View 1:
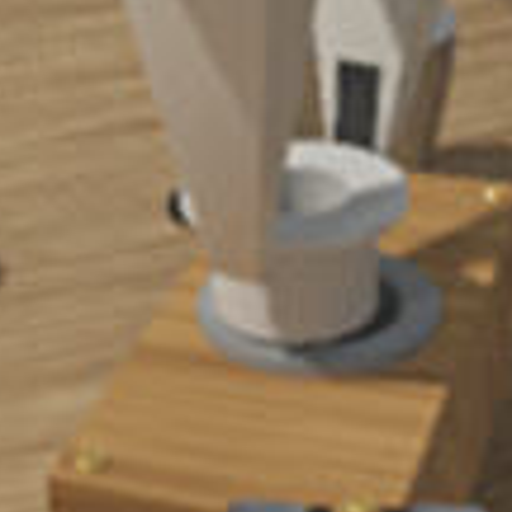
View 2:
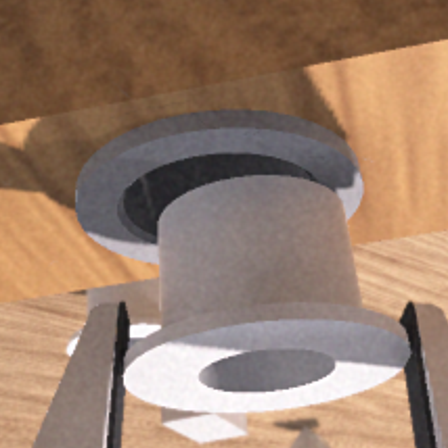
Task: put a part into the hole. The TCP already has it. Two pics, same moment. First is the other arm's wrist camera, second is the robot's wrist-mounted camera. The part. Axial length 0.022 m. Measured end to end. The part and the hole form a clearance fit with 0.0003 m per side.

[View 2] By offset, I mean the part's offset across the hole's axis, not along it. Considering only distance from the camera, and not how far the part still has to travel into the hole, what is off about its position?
It is too far from the camera
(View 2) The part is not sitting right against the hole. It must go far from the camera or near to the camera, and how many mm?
Near to the camera, by 2.5 mm.
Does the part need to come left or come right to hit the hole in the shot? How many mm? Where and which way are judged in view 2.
Left, 4.5 mm
